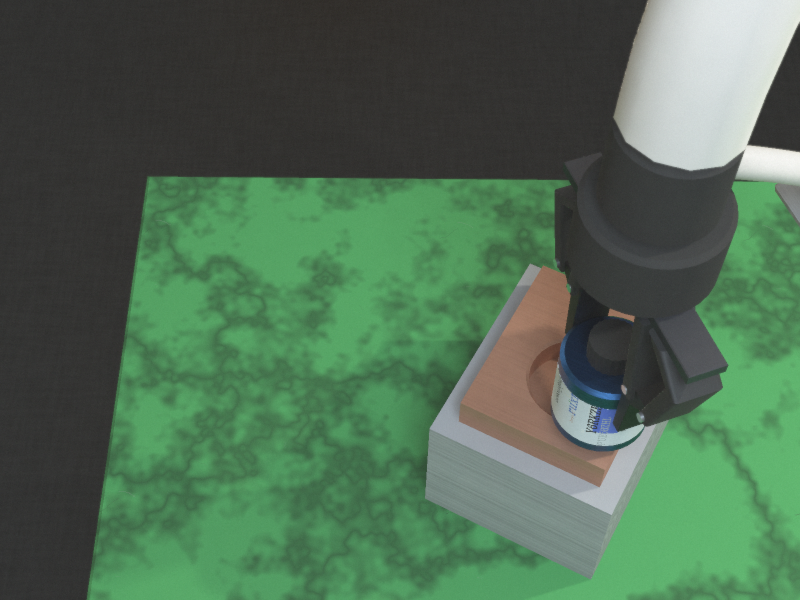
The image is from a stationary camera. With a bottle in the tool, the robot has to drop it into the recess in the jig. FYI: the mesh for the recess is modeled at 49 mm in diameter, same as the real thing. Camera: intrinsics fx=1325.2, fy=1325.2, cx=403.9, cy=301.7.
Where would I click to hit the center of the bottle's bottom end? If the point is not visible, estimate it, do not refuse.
(598, 411)
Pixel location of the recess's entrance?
(577, 379)
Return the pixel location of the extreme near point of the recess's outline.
(567, 419)
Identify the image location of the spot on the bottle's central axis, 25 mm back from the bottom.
(604, 384)
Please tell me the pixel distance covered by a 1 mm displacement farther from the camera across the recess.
1.7
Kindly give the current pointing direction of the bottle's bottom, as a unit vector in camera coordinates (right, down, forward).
[-0.01, 0.60, 0.80]
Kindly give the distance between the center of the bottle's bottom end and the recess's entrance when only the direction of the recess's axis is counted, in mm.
1.8
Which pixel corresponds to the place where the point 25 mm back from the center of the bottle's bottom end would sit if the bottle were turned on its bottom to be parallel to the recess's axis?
(605, 385)
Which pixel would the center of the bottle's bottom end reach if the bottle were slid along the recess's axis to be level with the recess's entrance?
(597, 413)
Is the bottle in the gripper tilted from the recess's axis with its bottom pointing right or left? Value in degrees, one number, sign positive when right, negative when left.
1
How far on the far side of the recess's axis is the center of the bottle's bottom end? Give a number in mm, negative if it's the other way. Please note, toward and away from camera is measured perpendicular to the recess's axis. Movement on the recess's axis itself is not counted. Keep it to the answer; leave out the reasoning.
-16.8
